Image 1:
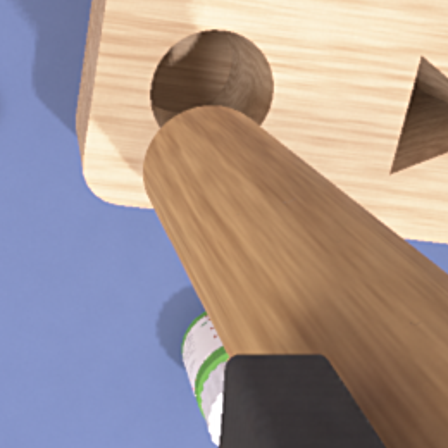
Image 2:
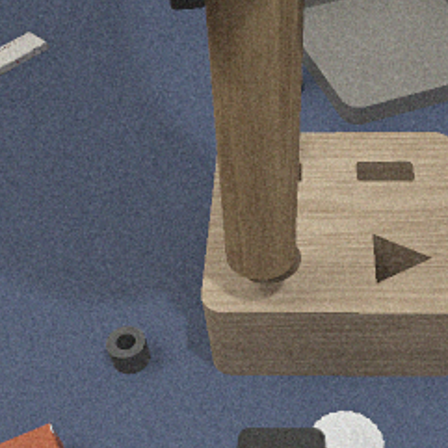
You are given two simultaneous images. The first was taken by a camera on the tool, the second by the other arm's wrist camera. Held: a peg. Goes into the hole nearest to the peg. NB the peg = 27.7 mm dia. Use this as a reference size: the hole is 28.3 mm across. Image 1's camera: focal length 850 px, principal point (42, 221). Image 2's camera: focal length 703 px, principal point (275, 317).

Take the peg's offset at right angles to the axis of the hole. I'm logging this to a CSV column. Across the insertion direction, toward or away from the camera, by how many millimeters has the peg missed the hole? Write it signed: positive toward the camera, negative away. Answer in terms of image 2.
13

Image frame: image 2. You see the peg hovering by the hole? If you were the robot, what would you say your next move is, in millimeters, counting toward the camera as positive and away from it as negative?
-13 mm

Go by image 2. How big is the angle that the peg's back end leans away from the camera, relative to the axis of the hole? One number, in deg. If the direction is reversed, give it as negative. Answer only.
1

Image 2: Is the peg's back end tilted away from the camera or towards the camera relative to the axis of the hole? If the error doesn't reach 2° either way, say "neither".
neither

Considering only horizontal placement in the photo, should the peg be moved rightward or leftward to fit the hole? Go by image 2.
It should be moved rightward.

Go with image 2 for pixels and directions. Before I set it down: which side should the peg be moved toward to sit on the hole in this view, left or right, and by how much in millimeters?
Right, 3 millimeters

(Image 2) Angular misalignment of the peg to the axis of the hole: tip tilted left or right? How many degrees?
Left, 2°

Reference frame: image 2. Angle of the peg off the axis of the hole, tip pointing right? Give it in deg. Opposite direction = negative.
-2
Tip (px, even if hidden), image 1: (205, 167)
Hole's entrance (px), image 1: (211, 92)
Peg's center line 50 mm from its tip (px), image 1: (272, 249)
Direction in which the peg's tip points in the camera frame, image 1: [-0.03, -0.32, 0.95]
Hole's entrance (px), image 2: (268, 258)
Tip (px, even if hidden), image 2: (260, 256)
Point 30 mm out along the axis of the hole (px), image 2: (265, 207)
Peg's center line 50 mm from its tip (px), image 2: (258, 157)
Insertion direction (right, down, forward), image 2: [0.03, 0.60, 0.80]
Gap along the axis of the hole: 16 mm
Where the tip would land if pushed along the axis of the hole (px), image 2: (262, 282)
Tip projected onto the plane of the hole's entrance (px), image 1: (192, 148)

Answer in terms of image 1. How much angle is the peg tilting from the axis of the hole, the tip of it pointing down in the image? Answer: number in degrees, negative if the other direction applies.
0

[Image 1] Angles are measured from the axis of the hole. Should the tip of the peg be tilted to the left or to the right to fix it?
The tip should be tilted to the right.

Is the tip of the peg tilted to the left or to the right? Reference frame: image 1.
The tip is tilted to the left.
